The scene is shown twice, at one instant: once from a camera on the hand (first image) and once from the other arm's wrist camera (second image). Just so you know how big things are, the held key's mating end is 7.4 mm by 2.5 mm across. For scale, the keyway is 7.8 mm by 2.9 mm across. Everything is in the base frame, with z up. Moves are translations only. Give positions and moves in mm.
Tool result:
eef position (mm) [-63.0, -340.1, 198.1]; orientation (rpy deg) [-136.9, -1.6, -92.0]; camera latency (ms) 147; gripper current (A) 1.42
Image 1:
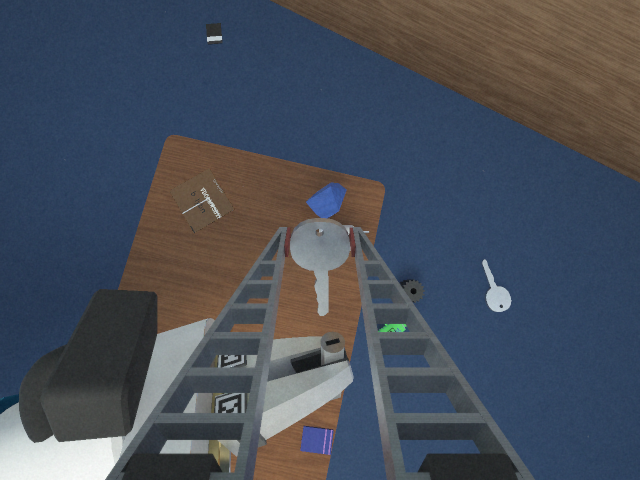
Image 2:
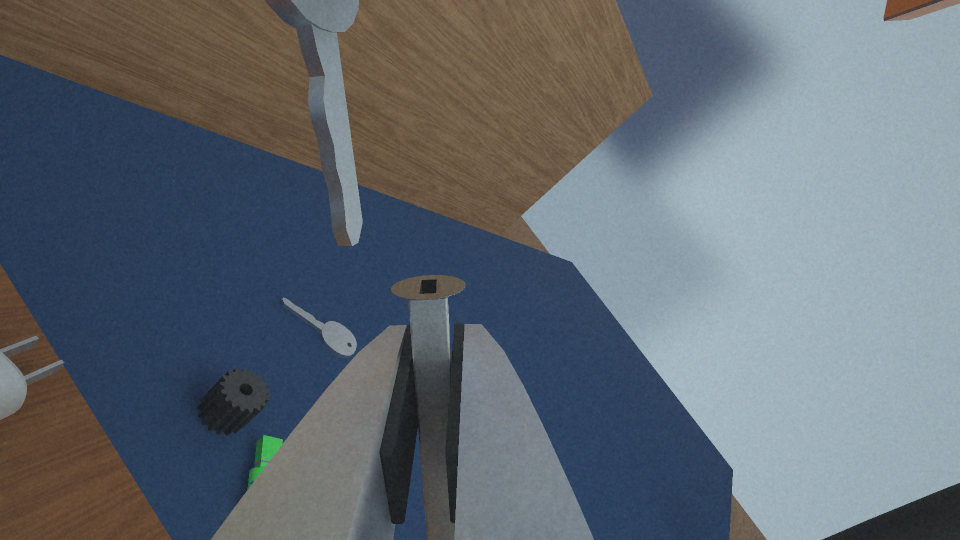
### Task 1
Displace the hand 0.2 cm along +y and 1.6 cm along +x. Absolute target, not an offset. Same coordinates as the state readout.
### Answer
[-47.0, -338.1, 198.1]
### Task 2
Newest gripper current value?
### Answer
1.42 A
